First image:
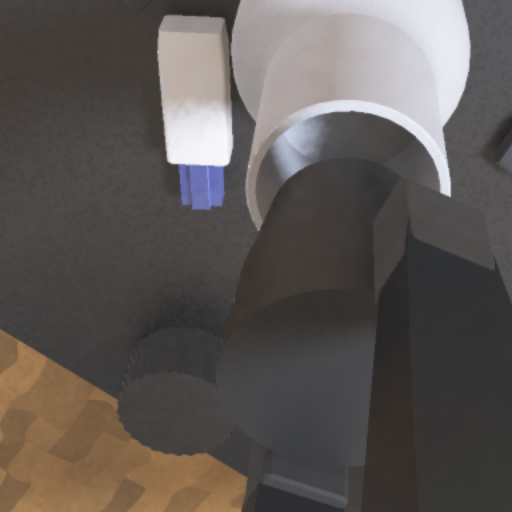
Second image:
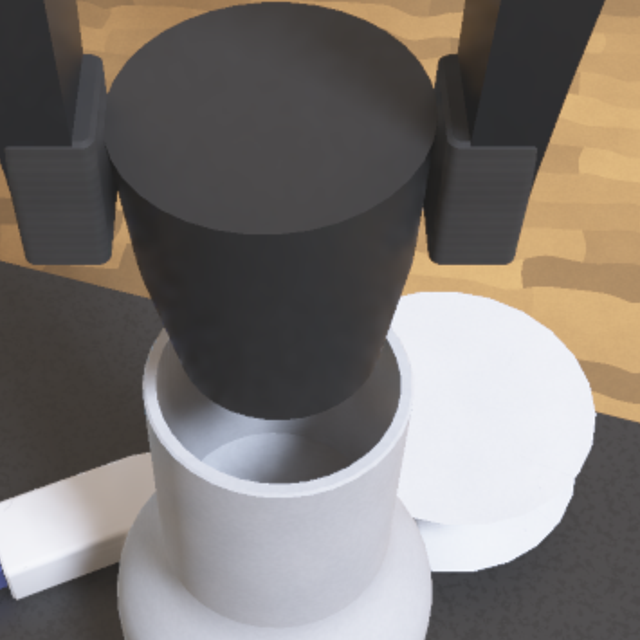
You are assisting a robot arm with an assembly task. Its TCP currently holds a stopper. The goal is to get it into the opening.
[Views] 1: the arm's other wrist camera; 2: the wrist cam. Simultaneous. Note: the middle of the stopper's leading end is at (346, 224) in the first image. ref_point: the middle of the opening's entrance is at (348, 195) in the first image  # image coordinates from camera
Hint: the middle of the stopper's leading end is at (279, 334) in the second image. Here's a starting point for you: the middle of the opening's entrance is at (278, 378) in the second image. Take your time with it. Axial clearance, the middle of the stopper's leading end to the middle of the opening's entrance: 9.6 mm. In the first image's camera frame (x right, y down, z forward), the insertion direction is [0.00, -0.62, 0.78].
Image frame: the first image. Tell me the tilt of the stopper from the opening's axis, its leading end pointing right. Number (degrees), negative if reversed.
0.5
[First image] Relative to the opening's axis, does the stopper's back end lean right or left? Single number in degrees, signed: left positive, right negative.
0.5
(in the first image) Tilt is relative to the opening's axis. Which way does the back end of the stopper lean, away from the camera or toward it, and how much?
Away from the camera, 2.2 degrees.
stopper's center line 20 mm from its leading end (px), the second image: (274, 230)
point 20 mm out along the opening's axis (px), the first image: (347, 260)
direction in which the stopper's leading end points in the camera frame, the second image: [0.04, 0.57, 0.82]
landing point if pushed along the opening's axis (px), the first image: (347, 195)
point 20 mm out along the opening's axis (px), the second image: (280, 283)
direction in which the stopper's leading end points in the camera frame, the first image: [0.01, -0.65, 0.76]
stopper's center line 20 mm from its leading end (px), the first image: (344, 299)
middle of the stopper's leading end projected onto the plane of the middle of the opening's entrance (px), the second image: (278, 377)
